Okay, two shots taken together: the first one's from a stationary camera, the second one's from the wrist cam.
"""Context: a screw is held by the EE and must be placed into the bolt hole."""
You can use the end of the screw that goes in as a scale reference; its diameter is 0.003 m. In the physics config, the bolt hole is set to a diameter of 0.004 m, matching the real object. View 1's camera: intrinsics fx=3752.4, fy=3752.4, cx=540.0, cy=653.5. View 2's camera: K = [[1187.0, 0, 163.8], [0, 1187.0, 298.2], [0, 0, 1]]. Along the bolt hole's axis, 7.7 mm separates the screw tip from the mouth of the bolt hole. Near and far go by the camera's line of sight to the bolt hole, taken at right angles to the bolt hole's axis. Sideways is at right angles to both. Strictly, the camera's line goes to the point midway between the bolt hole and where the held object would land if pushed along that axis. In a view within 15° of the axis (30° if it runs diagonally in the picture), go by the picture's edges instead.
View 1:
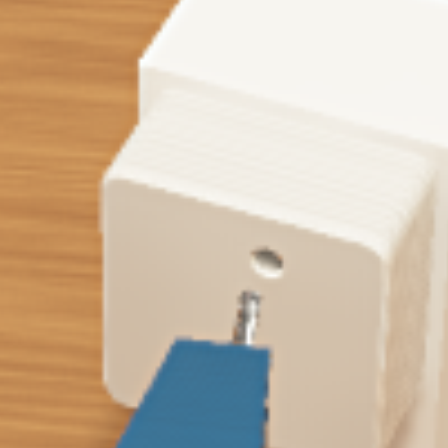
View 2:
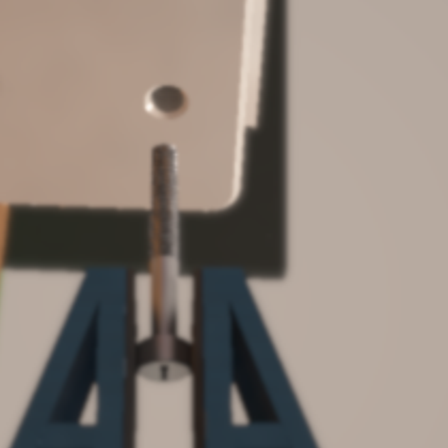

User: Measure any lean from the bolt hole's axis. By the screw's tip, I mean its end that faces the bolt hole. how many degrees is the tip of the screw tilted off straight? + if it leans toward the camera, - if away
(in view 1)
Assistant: -8°
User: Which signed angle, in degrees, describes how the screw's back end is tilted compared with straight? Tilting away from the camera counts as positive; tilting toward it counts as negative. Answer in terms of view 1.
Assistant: -8°
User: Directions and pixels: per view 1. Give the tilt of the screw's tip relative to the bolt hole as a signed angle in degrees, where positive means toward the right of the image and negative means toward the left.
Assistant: -12°
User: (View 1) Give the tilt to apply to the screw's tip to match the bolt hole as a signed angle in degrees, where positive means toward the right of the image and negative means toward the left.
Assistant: +12°
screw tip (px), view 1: (251, 297)
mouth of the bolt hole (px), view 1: (267, 263)
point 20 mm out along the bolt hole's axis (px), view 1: (214, 352)
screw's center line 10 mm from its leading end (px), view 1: (242, 343)
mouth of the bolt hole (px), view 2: (166, 102)
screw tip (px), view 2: (164, 150)
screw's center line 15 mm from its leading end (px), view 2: (164, 268)
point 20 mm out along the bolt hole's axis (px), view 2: (158, 224)
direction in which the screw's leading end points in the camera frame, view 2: [0.00, -0.89, 0.46]
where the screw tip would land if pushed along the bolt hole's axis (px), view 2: (167, 106)
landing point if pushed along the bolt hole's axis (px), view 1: (271, 263)
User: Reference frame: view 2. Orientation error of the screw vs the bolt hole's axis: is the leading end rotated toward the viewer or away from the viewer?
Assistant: toward
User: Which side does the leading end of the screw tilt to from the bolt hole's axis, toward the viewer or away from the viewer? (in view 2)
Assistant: toward
